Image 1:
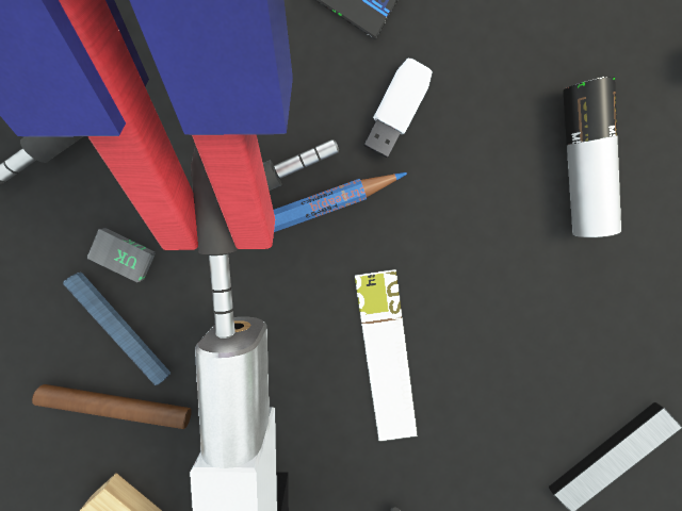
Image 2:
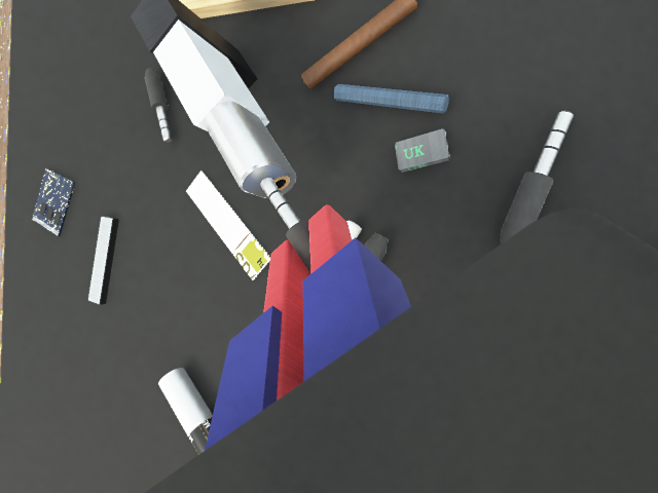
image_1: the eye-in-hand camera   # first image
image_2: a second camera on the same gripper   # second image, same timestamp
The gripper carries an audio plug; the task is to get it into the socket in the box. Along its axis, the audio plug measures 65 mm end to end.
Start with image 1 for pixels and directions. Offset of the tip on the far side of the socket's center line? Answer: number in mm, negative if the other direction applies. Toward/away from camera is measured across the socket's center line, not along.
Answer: -12.0
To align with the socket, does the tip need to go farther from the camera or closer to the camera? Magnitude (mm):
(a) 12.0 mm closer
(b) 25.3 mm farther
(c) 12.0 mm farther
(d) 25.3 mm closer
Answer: c
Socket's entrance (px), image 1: (234, 326)
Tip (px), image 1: (225, 336)
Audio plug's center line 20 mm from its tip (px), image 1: (220, 280)
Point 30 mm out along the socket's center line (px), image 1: (231, 249)
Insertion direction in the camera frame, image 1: [-0.01, 0.98, 0.18]
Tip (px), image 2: (265, 180)
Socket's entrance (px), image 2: (279, 184)
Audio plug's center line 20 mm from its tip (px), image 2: (286, 212)
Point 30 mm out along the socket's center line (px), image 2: (308, 230)
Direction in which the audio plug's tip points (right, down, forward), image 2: [-0.54, -0.78, 0.32]
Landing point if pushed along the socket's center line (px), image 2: (264, 178)
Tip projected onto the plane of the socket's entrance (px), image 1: (225, 339)
